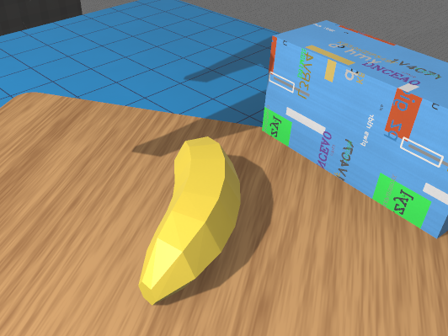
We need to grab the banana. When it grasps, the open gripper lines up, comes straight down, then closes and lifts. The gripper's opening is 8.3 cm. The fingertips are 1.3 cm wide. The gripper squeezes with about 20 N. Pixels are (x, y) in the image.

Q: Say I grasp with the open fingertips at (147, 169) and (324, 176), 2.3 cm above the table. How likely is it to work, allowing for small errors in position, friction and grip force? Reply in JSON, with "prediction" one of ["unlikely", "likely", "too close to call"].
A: {"prediction": "too close to call"}
